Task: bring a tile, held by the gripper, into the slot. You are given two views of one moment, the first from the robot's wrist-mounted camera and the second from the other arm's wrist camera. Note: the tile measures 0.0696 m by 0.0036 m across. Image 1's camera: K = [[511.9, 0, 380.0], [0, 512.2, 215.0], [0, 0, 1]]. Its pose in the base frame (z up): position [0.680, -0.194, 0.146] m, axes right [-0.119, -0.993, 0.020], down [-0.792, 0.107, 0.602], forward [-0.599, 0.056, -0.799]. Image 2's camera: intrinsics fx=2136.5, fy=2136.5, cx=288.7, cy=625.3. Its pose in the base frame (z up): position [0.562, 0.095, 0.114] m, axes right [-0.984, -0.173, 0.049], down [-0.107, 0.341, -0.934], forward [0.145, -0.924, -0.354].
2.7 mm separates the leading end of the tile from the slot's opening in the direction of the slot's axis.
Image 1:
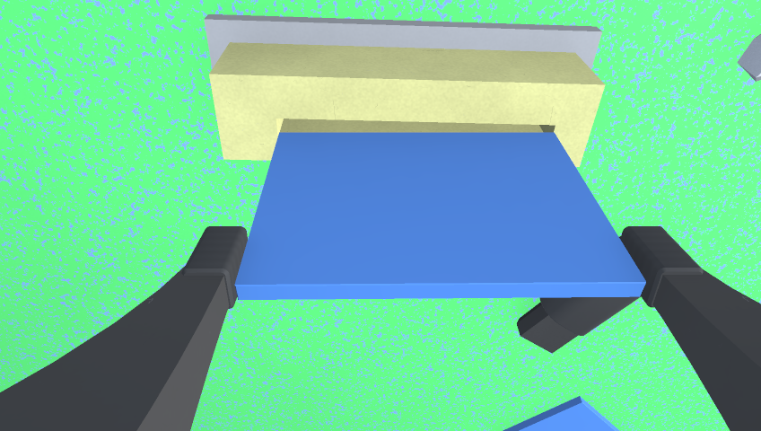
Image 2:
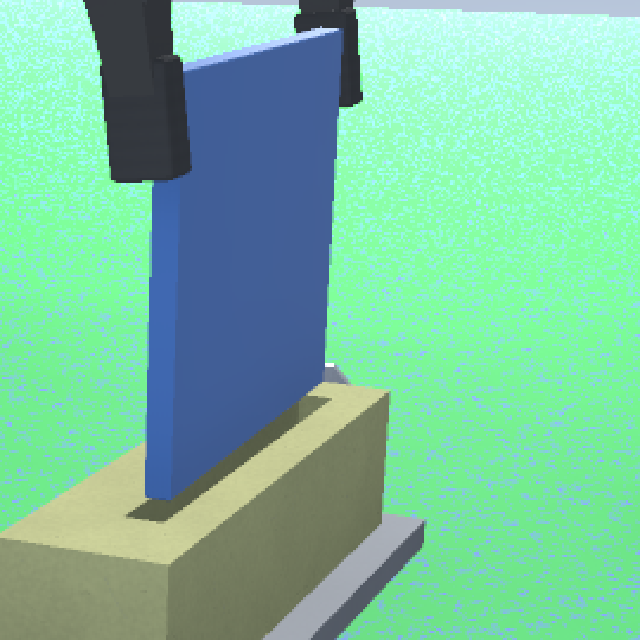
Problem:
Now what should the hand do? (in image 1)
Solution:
It's lined up and straight, so slide it straight in.
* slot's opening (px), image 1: (416, 131)
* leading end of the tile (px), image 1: (417, 138)
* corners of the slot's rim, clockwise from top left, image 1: (276, 118), (555, 125), (550, 144), (277, 138)
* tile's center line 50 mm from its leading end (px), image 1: (438, 274)
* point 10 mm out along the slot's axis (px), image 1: (419, 151)
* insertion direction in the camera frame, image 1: [-0.02, -0.60, 0.80]
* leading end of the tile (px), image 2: (242, 434)
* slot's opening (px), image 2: (238, 451)
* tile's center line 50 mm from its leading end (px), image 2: (257, 78)
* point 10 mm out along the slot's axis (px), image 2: (241, 384)
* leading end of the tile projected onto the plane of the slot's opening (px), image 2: (242, 452)
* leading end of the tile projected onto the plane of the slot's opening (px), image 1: (416, 133)
